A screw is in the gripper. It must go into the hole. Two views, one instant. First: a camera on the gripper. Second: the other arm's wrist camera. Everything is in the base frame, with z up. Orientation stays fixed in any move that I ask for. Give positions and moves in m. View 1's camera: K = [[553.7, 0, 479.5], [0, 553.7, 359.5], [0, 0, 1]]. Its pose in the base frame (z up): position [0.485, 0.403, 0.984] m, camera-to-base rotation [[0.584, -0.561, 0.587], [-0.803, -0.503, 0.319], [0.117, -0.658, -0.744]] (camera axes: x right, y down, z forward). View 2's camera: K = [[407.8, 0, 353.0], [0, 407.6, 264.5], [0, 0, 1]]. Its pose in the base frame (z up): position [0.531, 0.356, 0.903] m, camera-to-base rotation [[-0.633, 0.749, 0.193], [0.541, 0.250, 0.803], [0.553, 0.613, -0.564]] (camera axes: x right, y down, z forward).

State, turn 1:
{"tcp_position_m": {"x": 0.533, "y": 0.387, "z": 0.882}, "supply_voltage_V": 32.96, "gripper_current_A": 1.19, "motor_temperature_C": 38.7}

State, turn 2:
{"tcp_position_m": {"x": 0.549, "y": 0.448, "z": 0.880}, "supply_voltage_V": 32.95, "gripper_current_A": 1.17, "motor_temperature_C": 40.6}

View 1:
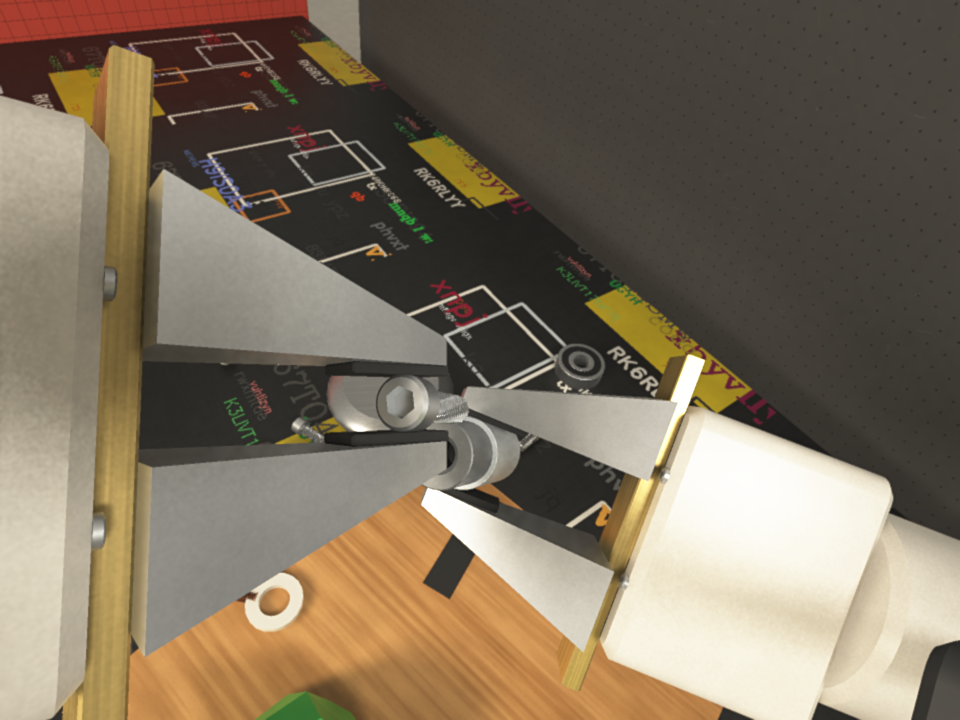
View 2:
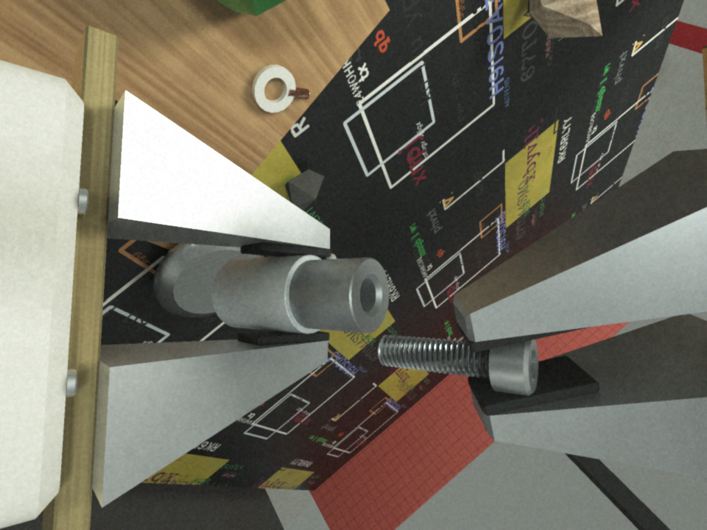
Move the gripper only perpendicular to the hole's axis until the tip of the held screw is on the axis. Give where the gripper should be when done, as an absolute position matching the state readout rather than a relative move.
{"x": 0.538, "y": 0.447, "z": 0.871}

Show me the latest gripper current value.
1.17 A
